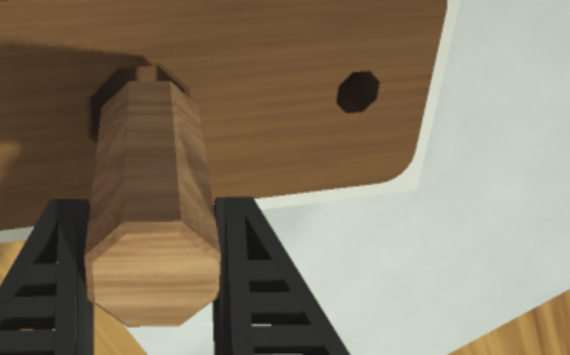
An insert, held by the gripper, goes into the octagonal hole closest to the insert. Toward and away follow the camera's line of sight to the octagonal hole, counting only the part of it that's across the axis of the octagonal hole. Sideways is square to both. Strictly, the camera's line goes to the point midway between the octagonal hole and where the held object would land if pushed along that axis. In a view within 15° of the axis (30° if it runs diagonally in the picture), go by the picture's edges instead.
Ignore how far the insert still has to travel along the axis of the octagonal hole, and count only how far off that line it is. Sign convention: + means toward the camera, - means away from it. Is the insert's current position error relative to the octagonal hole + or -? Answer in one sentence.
The error is +.
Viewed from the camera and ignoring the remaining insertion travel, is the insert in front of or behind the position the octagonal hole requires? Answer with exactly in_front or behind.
in_front
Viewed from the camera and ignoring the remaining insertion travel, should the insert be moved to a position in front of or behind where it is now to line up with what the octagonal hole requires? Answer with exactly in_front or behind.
behind
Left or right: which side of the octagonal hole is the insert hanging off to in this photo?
right
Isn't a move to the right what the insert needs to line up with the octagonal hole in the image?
No
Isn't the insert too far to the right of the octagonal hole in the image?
Yes
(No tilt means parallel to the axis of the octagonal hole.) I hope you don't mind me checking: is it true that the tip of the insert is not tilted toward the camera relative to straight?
Yes
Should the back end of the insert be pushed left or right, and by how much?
Right, 11°
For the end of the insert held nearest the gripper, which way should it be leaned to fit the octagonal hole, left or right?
right
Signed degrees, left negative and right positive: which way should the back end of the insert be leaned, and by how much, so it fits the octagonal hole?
+11°
